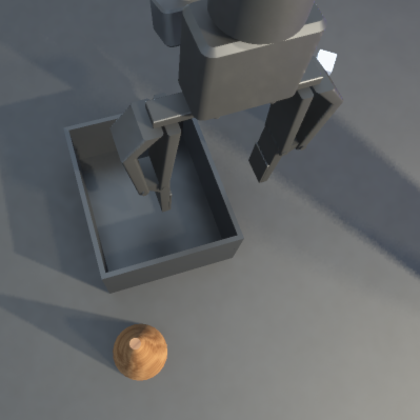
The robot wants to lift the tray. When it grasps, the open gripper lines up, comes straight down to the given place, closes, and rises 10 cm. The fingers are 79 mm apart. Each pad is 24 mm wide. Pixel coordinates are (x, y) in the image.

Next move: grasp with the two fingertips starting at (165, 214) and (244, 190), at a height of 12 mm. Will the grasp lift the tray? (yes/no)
yes
